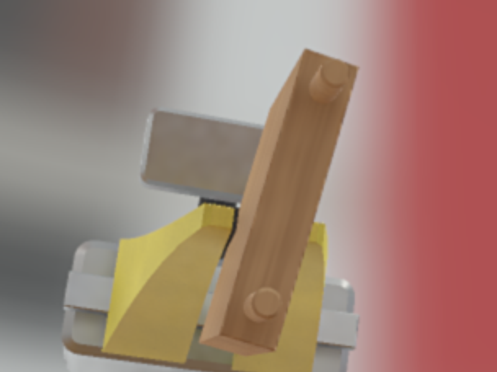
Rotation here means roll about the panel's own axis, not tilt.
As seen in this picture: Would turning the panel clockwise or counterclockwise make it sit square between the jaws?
Counterclockwise
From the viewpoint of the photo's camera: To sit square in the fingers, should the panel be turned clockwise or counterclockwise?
Counterclockwise
